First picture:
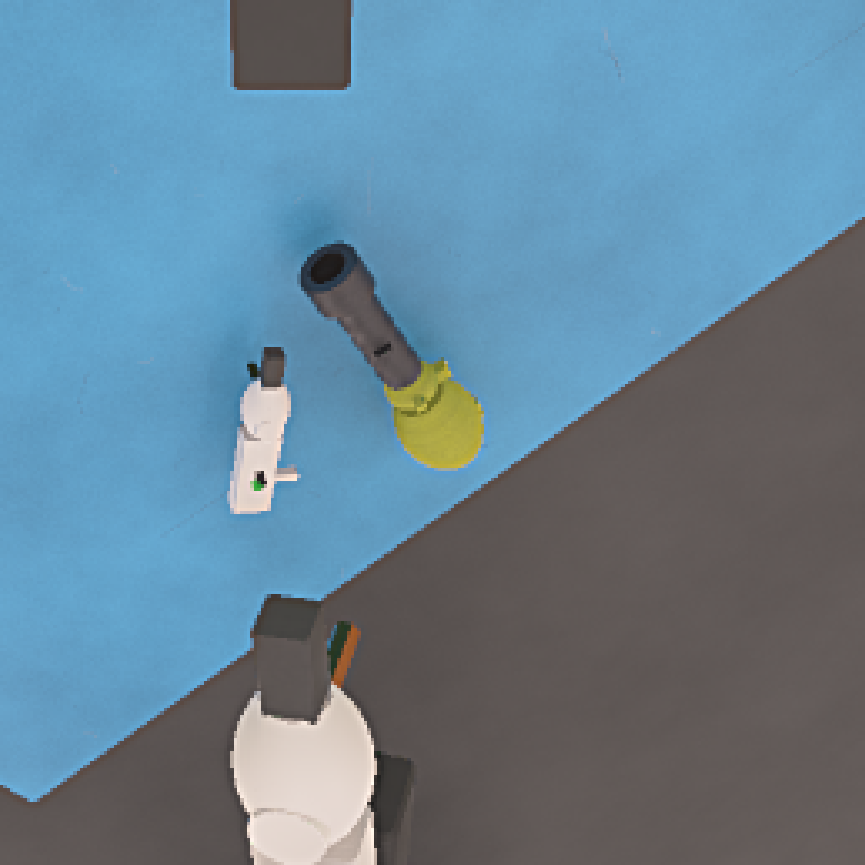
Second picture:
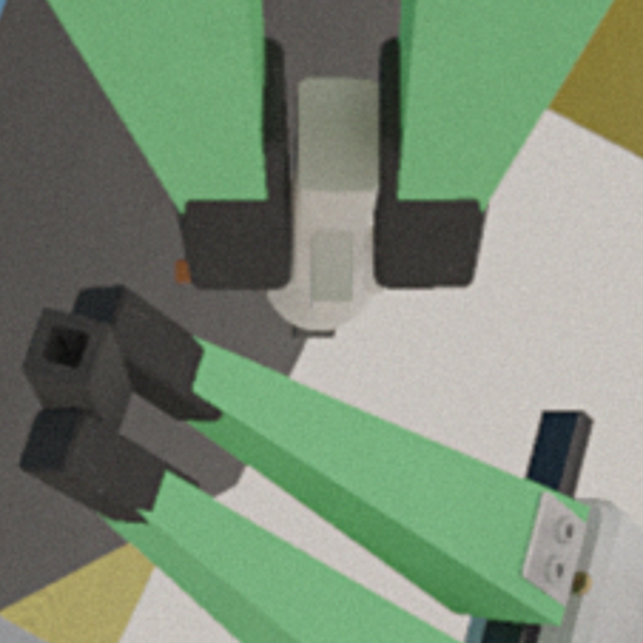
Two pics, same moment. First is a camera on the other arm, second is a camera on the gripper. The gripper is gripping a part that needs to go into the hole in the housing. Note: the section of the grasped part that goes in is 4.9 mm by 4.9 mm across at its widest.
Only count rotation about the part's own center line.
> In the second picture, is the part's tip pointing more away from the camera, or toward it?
away
